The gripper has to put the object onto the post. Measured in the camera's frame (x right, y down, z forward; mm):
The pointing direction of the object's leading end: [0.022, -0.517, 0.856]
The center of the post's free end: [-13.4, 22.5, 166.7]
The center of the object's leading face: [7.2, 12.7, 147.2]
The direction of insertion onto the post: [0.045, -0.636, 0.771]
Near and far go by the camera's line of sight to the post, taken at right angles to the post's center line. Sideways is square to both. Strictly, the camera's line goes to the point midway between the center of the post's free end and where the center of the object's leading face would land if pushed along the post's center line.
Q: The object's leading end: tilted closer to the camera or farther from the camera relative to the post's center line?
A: Farther

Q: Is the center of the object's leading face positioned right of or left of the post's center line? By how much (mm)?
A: Right, 19.6 mm

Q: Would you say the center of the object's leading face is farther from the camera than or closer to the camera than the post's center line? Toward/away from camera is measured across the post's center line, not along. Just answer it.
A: Closer

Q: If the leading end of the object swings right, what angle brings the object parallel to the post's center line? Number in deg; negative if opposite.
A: 1
